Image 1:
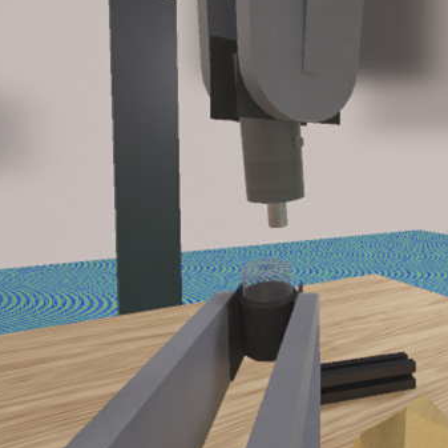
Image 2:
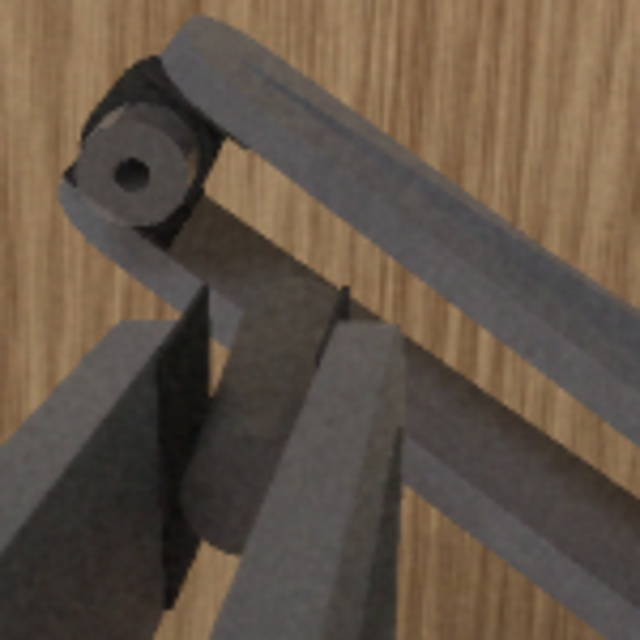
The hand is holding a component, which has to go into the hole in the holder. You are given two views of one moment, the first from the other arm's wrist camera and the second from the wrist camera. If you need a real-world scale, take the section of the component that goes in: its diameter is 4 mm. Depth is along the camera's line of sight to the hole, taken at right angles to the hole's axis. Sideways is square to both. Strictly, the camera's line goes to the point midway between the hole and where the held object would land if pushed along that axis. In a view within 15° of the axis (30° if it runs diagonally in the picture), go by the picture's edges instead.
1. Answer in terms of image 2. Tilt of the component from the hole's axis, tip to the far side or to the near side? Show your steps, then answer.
If it were straight, the component would be seen about 27° from end-on
It's seen about 29° from end-on
Its tail end leans 29 - 27 = 2° to the far side, so its tip points to the near side
=> near side
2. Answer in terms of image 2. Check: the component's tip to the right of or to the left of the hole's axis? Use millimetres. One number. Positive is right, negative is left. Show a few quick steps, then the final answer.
Tip at (306, 302), hole at (131, 175)
Gap along the axis ≈ 17.9 mm
Pushed straight in, it lands at (321, 234)
Its miss has a component of 197.8 px right
Scale that way ≈ 8.59 px/mm
Offset = 197.8 / 8.59 = 23.0 mm
=> 23.0
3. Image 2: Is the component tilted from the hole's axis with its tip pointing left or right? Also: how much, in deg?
1° right
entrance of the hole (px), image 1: (266, 267)
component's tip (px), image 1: (278, 225)
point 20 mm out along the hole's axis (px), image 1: (262, 194)
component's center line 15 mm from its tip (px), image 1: (272, 153)
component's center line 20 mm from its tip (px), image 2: (278, 405)
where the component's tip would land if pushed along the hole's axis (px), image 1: (281, 304)
